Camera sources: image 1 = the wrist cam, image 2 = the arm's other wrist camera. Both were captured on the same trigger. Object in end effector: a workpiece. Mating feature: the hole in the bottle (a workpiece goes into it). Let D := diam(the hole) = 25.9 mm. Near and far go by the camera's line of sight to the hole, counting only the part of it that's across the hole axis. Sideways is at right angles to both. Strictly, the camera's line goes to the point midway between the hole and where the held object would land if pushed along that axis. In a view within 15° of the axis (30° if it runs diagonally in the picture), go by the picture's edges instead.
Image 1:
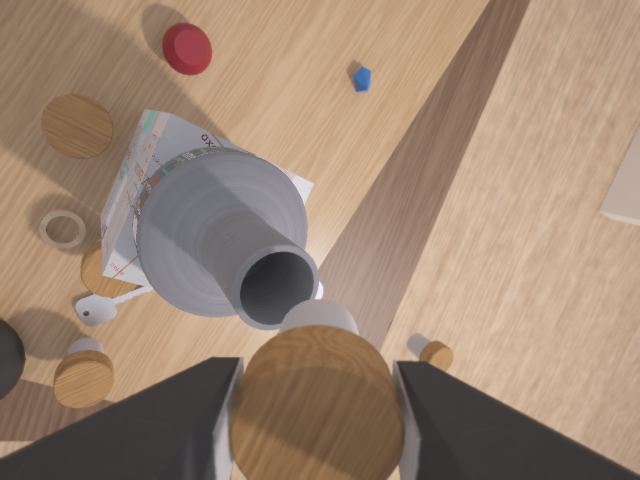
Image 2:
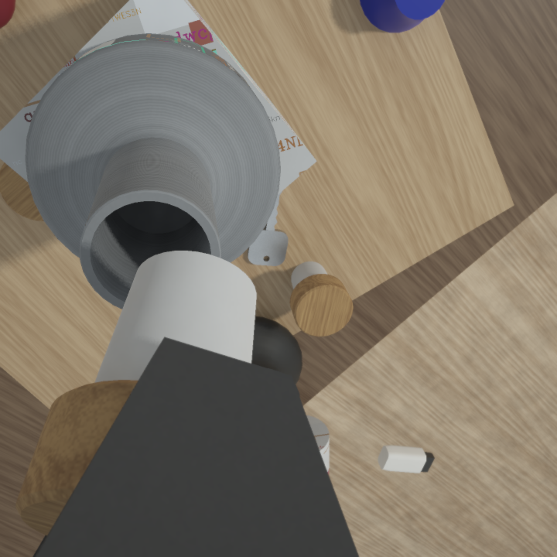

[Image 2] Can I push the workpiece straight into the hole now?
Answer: Not yet. Swing the workpiece's rear end 11° right and 25° toward the camera, pivoting on its tip. Move the workpiece 8.9 mm left and 2.5 mm away from the camera. Then push it straight in.
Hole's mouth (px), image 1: [278, 289]
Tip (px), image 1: [318, 334]
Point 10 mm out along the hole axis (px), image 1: [290, 301]
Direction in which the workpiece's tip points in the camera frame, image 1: [0.01, -0.26, 0.97]
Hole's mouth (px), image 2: [151, 257]
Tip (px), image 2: [196, 290]
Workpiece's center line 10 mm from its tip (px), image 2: [186, 335]
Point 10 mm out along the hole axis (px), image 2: [150, 278]
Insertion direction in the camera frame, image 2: [-0.16, -0.47, 0.87]
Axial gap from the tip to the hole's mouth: 19.3 mm
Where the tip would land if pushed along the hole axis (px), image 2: [193, 247]
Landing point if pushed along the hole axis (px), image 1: [292, 307]
